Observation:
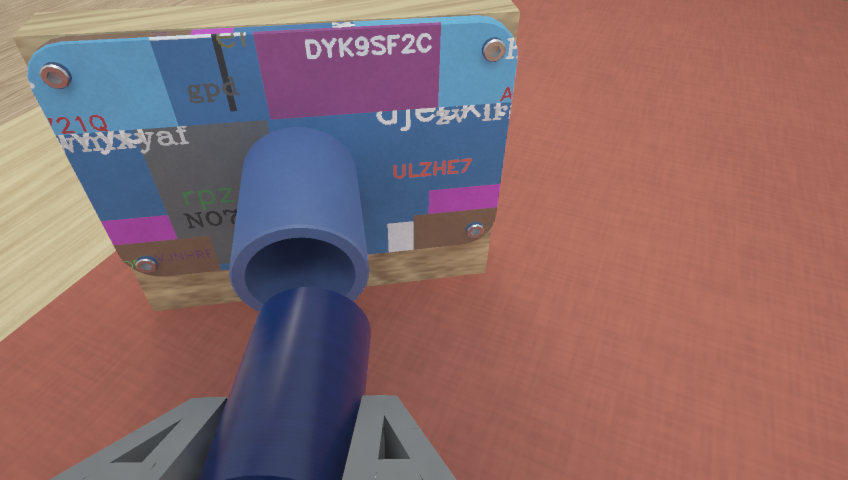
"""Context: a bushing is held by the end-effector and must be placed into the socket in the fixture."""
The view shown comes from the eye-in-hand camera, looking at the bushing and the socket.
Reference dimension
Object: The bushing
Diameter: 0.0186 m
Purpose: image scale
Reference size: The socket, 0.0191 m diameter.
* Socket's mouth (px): (301, 277)
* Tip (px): (314, 331)
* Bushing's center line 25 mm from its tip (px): (282, 471)
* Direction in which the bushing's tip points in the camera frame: [-0.01, -0.56, 0.83]
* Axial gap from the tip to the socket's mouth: 11 mm
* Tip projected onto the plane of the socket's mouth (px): (312, 281)
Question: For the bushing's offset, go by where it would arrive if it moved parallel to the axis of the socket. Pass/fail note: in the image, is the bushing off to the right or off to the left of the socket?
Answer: Off to the right
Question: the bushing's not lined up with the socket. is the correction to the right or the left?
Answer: to the left
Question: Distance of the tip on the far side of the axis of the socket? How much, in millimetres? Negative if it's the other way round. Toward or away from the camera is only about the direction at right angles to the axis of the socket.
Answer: +1
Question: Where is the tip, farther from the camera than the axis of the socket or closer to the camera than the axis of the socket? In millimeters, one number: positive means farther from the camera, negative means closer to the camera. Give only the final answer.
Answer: +1
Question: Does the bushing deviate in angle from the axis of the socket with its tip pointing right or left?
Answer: Right
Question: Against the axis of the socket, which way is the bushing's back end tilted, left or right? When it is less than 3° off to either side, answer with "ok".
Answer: Left
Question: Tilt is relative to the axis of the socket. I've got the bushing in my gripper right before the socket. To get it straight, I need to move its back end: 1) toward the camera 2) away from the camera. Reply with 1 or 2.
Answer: 2
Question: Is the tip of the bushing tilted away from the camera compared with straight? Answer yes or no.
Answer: yes
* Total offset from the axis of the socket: 2 mm
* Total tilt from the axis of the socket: 12°
